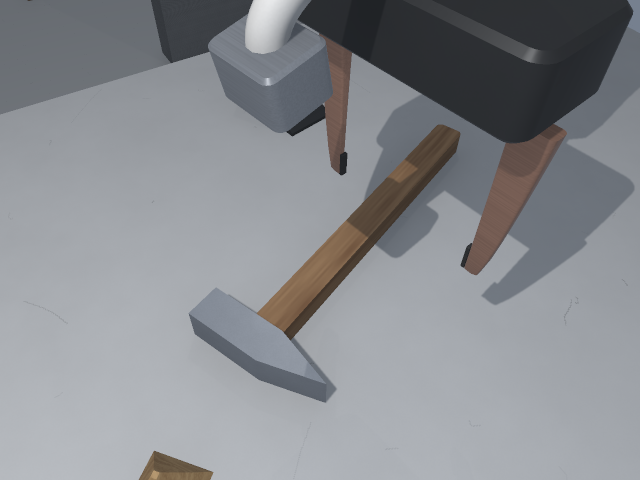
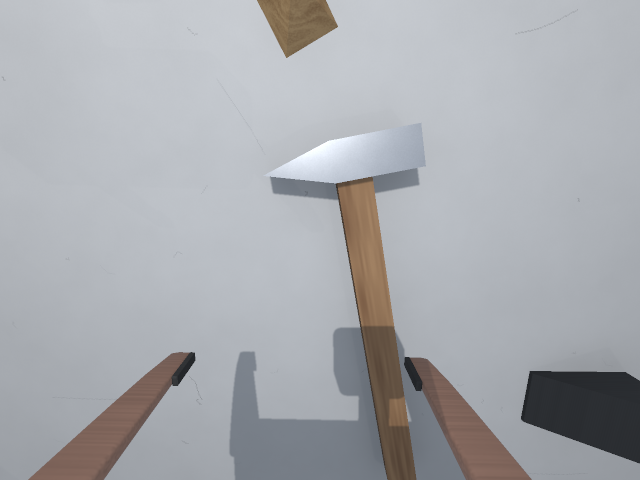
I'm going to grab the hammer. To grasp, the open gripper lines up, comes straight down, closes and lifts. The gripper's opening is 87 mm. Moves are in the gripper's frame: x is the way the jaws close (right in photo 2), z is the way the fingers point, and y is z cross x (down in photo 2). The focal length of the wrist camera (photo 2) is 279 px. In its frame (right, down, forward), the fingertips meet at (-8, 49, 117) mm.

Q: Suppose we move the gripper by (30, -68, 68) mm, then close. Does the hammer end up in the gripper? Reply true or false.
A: true

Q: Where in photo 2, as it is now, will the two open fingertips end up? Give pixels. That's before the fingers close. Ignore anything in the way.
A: (287, 189) and (429, 193)

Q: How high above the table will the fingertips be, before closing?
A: 14 mm
